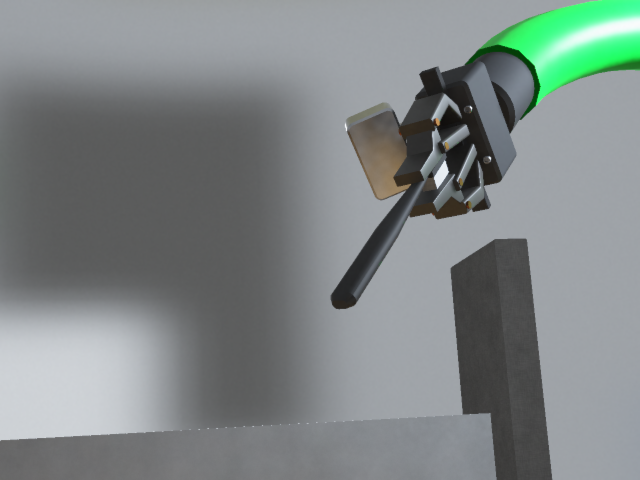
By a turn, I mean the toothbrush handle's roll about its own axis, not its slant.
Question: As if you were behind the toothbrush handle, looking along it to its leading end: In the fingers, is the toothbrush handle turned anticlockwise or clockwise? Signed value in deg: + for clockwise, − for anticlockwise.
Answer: -7.0
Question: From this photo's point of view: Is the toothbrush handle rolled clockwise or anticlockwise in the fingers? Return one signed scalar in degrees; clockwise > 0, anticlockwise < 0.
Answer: +7.0
